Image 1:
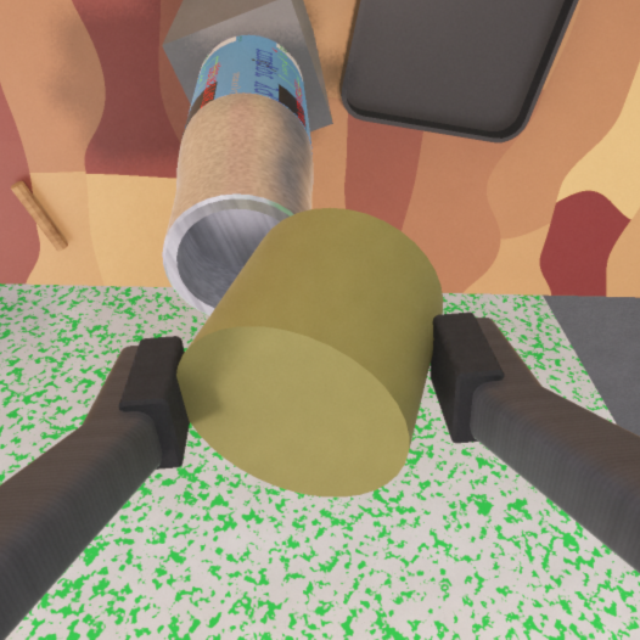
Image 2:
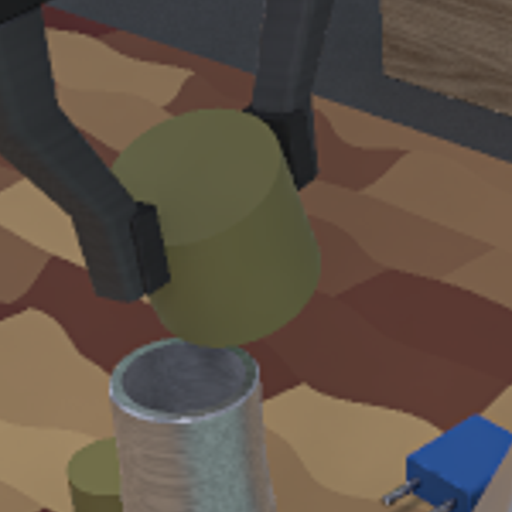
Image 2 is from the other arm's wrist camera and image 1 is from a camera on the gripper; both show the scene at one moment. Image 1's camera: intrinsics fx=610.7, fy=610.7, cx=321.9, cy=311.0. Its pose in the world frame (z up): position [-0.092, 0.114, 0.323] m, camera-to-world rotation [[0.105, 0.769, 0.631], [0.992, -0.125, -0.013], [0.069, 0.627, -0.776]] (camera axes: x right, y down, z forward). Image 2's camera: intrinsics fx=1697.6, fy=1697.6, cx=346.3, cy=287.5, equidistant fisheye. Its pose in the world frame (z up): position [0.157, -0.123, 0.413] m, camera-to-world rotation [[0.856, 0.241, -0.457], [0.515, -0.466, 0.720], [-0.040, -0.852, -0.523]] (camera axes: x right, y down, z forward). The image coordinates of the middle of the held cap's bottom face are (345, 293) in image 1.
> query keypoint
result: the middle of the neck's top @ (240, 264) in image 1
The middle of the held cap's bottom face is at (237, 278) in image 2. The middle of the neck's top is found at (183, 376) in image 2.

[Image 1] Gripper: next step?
Tilt the held cap's rear end 21.1° right, pivoting on its leading end. Shift the held cap 19.8 mm left and 1.1 mm away from the camera. Then slide it straight on.
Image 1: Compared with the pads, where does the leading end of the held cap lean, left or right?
Right
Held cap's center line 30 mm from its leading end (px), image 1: (291, 413)
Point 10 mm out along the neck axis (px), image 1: (238, 294)
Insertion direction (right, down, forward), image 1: [-0.07, -0.63, 0.78]
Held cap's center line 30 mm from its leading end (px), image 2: (193, 180)
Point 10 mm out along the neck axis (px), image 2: (178, 334)
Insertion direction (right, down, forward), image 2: [0.04, 0.85, 0.52]
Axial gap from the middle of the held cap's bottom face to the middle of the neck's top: 12.6 mm
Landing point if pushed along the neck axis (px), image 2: (241, 330)
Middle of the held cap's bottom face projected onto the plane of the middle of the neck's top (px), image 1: (339, 255)
